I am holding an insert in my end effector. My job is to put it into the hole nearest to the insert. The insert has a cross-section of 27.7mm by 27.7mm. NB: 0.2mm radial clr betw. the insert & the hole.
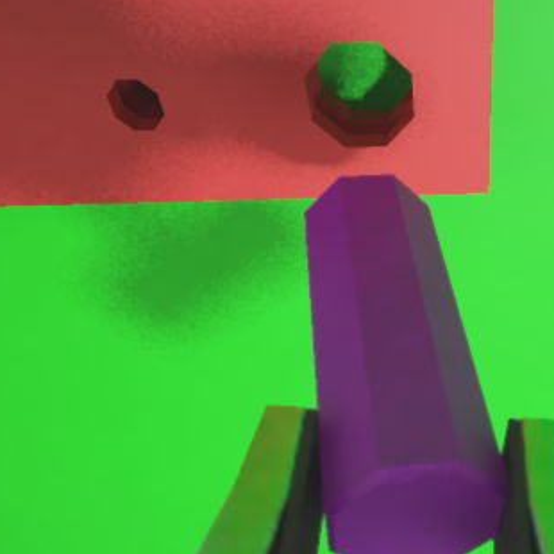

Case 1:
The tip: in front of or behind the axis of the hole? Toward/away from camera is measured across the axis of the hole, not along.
Behind

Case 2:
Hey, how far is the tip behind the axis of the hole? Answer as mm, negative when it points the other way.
7

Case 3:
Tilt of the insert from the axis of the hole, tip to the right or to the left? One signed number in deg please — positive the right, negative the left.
-9.9

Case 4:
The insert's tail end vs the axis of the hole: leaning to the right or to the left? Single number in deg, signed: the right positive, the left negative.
9.9

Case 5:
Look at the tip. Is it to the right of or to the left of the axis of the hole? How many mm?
Right, 7 mm

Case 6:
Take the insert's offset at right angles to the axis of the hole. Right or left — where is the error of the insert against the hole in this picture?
Right

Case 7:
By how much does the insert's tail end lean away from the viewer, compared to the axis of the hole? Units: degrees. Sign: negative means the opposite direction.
-3.0

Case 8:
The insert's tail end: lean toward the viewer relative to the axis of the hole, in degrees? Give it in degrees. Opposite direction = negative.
3.0
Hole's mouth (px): x=360, y=97
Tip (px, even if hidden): x=367, y=228
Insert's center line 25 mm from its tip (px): x=378, y=296
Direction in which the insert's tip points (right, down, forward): [-0.15, -0.72, 0.67]
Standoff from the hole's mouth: 47 mm
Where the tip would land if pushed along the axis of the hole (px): x=381, y=128
